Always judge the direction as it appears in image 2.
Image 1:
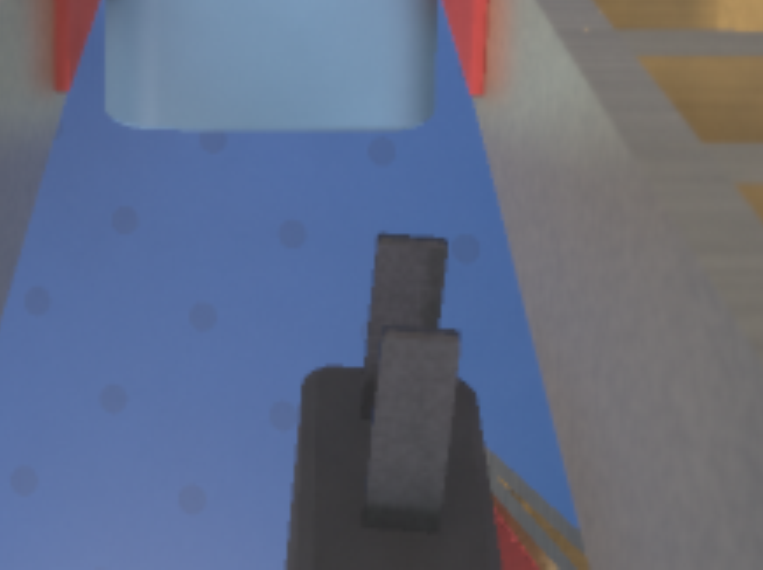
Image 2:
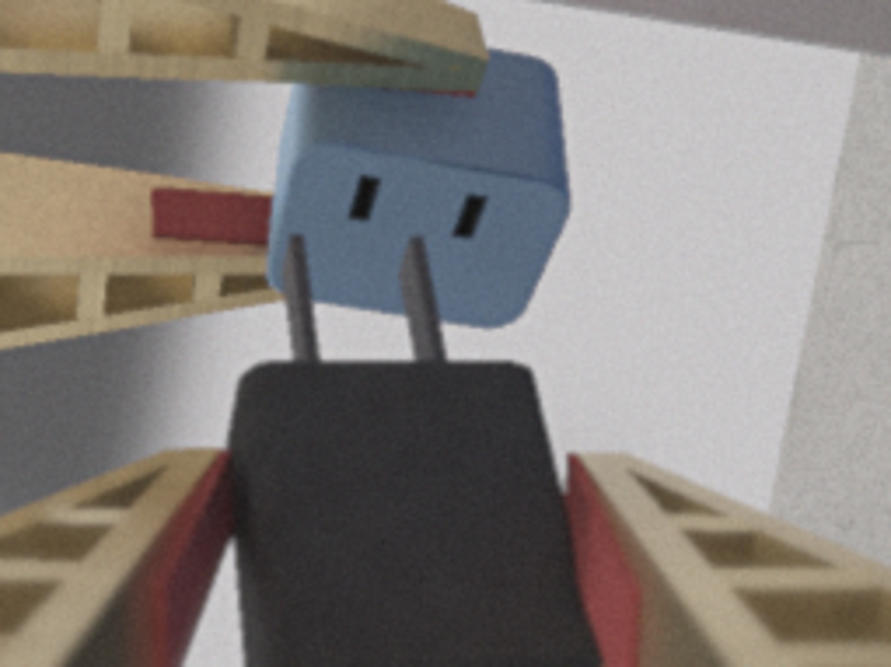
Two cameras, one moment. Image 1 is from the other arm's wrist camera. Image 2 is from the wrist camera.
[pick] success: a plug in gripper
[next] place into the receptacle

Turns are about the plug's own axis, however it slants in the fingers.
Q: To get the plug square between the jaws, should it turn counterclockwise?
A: Yes
